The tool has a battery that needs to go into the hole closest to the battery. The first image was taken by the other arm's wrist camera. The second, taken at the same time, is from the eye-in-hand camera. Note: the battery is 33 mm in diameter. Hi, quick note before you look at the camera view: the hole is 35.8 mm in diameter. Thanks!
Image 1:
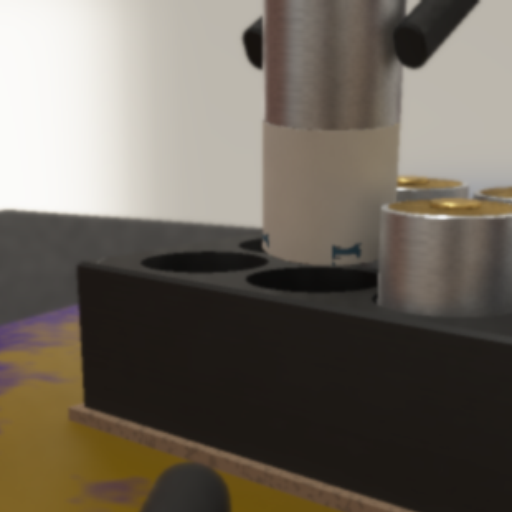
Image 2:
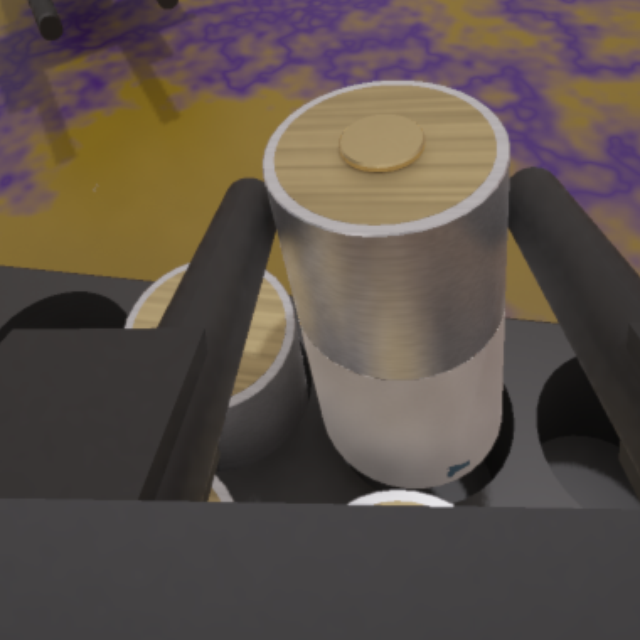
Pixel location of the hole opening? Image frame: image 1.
[315, 279]
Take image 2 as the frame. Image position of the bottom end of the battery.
[409, 400]
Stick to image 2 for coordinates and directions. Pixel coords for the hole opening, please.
[419, 408]
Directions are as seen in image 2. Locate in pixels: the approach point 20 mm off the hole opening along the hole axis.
[422, 355]
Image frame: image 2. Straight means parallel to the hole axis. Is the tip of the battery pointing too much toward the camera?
Yes
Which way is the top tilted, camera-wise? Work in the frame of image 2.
Away from the camera.
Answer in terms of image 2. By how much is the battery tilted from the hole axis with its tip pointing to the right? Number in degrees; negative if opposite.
4
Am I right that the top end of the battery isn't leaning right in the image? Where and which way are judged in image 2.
Yes
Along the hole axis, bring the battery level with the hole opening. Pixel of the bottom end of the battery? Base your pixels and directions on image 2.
[409, 419]
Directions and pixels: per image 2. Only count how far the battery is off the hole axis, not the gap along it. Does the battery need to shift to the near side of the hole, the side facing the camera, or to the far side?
far
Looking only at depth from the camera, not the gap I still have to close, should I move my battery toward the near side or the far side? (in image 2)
Toward the far side.
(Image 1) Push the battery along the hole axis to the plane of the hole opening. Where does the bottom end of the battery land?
[327, 278]
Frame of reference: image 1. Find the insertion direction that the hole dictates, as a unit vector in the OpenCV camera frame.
[0.00, 0.96, 0.29]
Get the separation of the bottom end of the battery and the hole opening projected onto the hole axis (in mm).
7.8 mm
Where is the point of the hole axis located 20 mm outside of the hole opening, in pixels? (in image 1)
[316, 199]
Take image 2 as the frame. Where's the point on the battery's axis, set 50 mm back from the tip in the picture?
[388, 205]
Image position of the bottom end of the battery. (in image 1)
[328, 247]
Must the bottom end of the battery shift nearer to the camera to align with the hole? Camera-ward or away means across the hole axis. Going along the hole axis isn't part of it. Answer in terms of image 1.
yes
